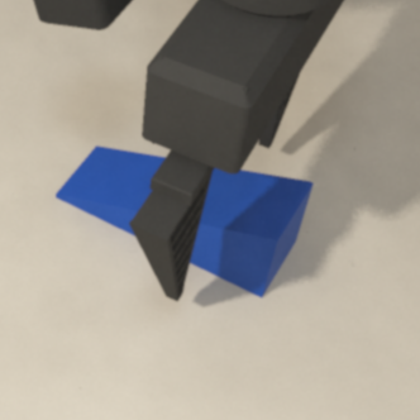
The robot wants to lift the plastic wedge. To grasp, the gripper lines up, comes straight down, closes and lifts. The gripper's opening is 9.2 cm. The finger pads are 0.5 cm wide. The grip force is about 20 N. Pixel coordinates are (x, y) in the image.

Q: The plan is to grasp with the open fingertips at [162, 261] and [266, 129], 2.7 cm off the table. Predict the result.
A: It's held firmly, and lifts cleanly.
